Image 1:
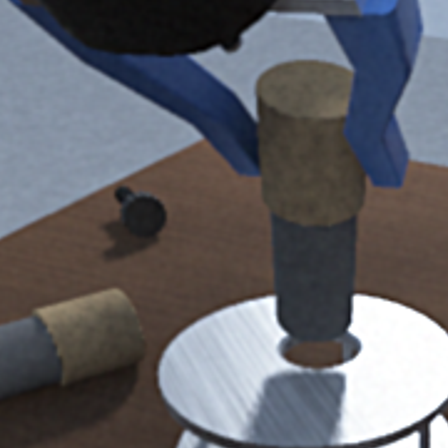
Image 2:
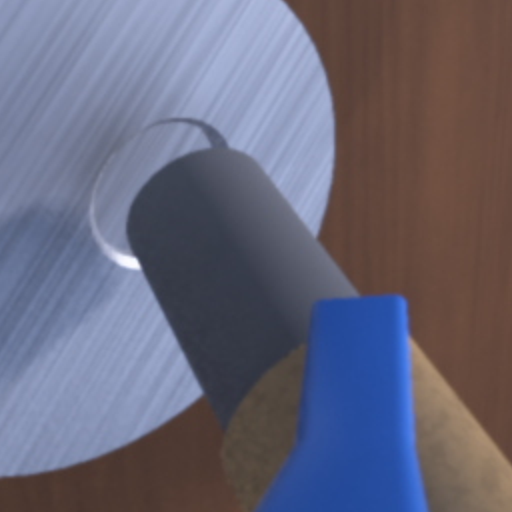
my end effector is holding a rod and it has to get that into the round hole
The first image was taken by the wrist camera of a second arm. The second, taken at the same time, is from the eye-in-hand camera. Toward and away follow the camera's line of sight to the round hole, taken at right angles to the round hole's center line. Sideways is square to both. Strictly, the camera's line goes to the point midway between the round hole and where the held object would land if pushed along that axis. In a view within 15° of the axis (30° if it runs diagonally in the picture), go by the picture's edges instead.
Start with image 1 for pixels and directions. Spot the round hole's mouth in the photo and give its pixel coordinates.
(320, 346)

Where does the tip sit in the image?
(315, 315)

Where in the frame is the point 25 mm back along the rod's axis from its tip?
(314, 258)

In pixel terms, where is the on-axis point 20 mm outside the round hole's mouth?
(317, 296)

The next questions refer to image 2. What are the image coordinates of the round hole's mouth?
(166, 193)

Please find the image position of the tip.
(199, 211)

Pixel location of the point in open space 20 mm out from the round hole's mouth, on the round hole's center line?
(223, 236)

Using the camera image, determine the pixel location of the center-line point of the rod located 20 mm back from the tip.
(243, 280)

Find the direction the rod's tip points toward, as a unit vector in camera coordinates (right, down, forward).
[-0.51, -0.46, 0.73]

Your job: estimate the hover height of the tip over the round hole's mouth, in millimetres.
12

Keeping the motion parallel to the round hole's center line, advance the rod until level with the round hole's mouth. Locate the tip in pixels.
(166, 186)

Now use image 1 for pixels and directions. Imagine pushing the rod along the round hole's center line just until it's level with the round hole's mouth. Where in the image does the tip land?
(316, 345)

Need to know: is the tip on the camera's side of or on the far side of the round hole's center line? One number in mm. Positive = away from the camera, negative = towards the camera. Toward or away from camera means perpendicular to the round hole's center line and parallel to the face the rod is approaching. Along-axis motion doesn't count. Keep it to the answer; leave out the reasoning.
1

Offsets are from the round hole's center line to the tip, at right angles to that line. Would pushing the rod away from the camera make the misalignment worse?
Yes

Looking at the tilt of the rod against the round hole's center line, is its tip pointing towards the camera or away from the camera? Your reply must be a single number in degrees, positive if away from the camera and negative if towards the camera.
14

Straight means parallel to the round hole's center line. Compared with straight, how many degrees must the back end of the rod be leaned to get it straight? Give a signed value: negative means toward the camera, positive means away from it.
+14°

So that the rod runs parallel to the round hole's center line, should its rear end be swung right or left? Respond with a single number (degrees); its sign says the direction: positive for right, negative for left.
-2

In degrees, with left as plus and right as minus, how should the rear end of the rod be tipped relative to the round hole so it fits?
+2°

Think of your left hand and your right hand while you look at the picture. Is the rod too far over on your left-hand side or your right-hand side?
It's too far over on the left-hand side.

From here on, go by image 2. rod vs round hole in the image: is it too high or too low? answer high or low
high

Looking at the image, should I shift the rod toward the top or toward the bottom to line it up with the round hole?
Shift it toward the bottom of the image.
